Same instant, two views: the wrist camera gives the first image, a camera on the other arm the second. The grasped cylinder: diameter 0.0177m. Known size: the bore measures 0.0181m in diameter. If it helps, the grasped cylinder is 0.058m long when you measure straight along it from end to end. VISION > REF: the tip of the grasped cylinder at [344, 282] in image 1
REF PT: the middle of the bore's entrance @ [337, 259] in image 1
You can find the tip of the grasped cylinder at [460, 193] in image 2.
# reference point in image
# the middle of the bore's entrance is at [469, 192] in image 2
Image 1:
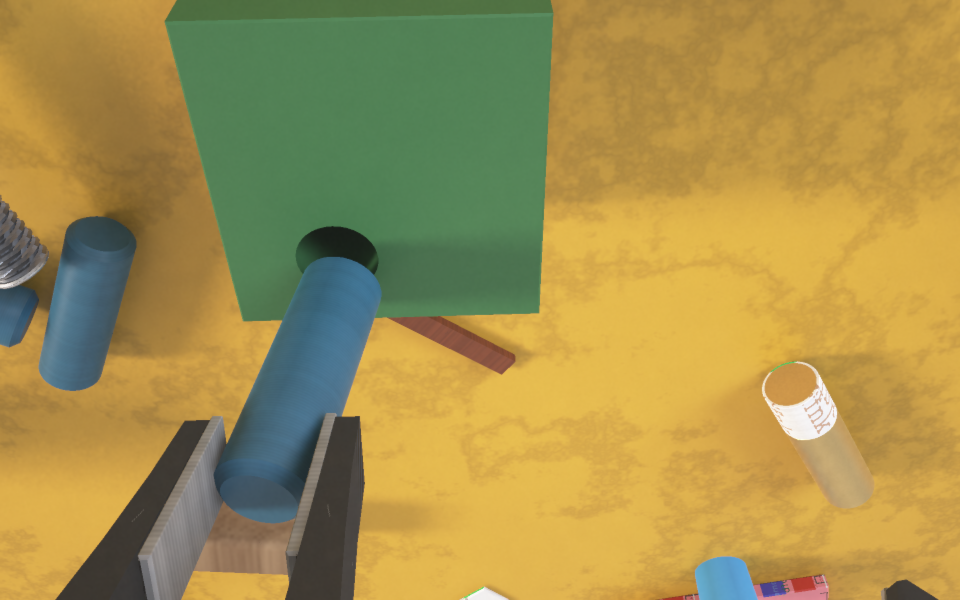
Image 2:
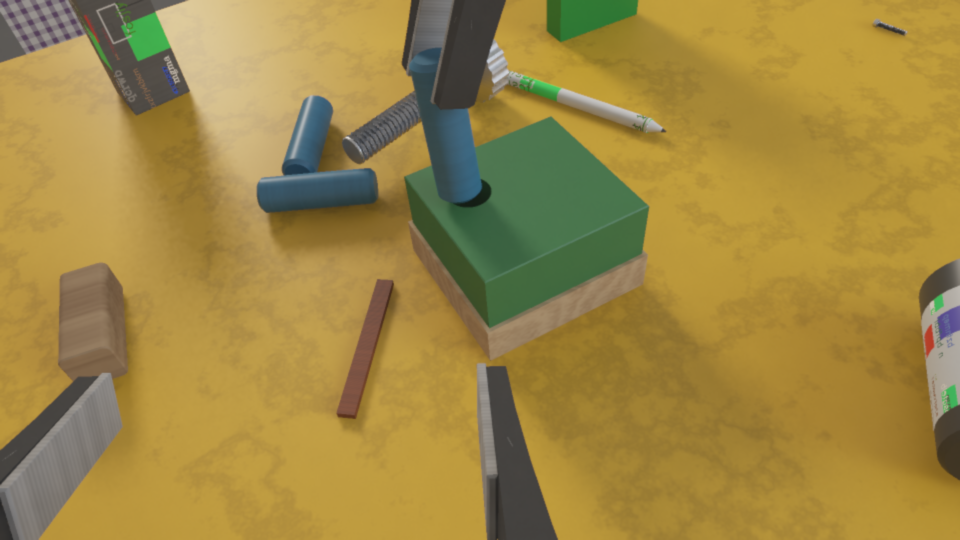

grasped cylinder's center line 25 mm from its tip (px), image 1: [312, 363]
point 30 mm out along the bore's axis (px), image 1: [322, 356]
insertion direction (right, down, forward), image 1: [-0.03, -0.66, 0.75]
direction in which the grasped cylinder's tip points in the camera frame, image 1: [0.14, -0.66, 0.74]
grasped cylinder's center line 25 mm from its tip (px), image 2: [449, 138]
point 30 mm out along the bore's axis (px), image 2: [463, 132]
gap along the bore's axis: 3 mm
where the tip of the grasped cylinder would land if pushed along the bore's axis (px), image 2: [461, 198]
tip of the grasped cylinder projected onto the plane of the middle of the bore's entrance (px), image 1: [345, 274]

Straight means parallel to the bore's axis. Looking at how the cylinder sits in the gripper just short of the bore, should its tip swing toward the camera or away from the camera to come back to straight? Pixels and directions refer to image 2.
Its tip should swing 9° away from the camera.

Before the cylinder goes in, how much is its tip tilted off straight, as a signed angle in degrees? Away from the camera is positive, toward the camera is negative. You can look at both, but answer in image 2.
-9°

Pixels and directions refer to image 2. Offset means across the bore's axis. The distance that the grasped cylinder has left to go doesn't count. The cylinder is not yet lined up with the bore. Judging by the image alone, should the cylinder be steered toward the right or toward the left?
Toward the right

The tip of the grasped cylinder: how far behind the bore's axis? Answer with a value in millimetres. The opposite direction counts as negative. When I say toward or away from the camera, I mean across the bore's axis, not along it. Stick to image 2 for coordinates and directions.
-3

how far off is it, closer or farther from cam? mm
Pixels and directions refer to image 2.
closer, 3 mm

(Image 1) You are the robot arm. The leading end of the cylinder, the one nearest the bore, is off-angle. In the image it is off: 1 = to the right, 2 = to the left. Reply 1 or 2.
1

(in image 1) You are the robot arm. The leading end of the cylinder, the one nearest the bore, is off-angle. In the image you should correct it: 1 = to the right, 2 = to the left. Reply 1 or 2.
2
